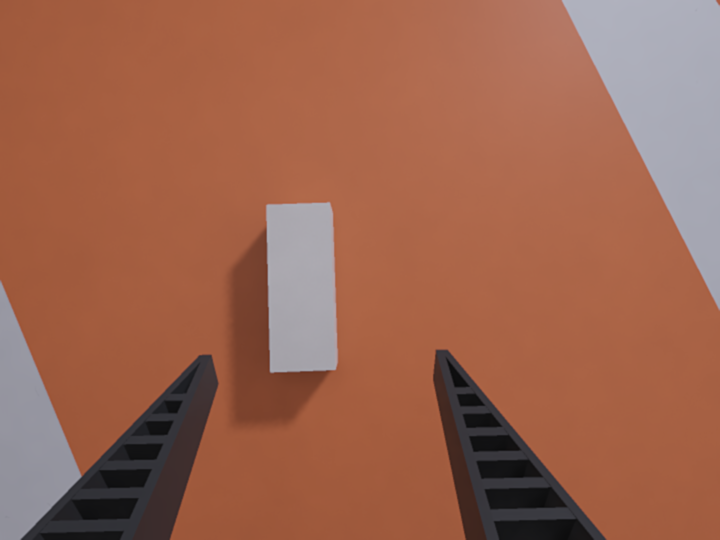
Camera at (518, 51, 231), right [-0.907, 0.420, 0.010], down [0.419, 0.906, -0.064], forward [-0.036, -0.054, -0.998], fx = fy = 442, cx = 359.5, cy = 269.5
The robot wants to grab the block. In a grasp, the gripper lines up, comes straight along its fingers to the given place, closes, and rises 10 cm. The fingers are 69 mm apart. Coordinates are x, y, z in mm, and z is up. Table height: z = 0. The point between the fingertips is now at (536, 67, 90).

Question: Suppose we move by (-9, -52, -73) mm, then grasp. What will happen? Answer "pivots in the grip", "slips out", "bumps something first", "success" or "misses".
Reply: success

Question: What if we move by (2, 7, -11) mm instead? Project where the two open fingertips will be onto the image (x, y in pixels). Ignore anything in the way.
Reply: (229, 384) and (432, 380)

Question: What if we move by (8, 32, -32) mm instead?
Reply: (255, 440) and (435, 436)

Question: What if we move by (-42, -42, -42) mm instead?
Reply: (298, 219) and (463, 215)
